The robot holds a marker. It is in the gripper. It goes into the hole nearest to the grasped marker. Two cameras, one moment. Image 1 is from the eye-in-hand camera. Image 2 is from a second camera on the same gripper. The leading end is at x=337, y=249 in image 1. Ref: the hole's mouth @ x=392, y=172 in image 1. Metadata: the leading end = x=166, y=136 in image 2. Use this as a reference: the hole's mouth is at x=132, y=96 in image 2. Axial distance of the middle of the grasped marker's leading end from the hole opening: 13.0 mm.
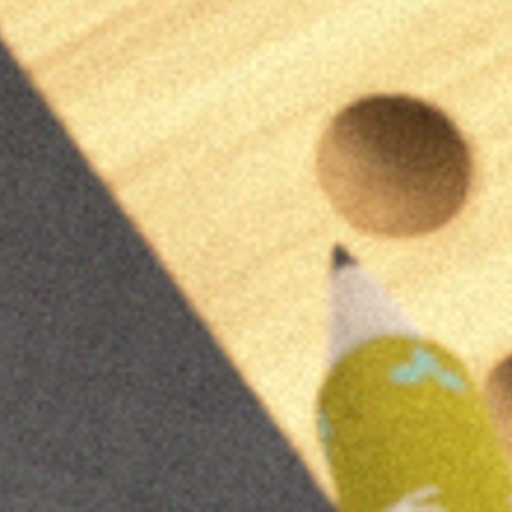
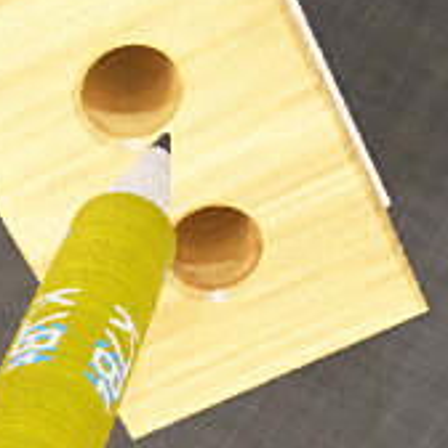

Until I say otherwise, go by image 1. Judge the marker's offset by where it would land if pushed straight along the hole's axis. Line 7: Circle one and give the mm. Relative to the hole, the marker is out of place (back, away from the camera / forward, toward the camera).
Back, away from the camera, 1.5 mm
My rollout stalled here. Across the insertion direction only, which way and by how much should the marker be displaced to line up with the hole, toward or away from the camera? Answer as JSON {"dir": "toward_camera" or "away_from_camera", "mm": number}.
{"dir": "toward_camera", "mm": 1.5}
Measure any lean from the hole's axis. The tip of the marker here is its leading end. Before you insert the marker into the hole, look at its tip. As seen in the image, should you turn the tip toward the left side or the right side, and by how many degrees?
The right side, 14.7 degrees
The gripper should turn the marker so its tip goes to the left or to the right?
So the tip goes to the right.
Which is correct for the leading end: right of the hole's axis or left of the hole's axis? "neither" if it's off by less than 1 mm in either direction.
left
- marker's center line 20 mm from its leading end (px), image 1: x=380, y=366
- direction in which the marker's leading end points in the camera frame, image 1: [-0.27, -0.53, 0.80]
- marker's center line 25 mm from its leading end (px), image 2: x=125, y=233
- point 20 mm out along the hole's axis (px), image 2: x=147, y=169
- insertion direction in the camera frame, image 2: [0.00, -0.56, 0.83]
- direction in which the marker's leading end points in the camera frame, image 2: [0.27, -0.53, 0.81]
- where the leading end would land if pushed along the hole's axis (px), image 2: x=155, y=90
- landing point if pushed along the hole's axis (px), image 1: x=358, y=181
